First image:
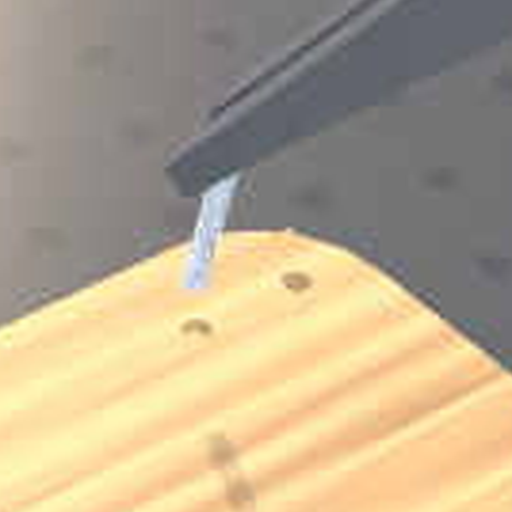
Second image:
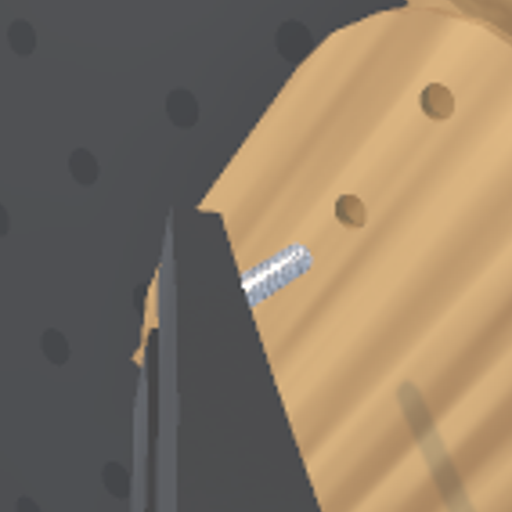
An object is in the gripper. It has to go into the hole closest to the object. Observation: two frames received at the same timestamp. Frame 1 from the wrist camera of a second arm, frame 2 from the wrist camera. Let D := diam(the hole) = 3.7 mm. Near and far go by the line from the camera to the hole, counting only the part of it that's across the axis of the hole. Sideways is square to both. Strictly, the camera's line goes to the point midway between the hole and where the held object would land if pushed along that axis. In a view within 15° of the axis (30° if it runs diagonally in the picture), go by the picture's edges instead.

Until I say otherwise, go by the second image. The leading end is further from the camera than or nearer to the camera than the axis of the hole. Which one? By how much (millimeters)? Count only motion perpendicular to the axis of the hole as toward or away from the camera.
2.2 mm further

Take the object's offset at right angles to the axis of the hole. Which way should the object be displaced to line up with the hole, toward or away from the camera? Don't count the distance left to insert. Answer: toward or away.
toward

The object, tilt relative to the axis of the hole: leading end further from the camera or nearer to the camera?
Further

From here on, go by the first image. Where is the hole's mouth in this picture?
(197, 329)

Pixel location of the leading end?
(192, 285)

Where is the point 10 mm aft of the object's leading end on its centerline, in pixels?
(212, 217)

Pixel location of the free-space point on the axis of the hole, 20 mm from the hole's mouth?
(217, 195)

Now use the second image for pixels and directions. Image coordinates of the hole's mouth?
(350, 211)

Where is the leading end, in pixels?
(298, 258)

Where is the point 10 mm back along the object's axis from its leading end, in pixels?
(252, 287)

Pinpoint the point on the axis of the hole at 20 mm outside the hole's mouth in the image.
(242, 272)

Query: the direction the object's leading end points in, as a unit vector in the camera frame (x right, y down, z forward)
[0.52, -0.08, 0.85]

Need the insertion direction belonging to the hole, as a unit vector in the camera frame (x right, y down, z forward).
[0.60, -0.12, 0.79]

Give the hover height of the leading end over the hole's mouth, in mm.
8.5

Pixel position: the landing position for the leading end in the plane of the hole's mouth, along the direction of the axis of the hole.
(342, 233)

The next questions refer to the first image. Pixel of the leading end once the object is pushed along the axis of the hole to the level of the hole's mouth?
(184, 340)
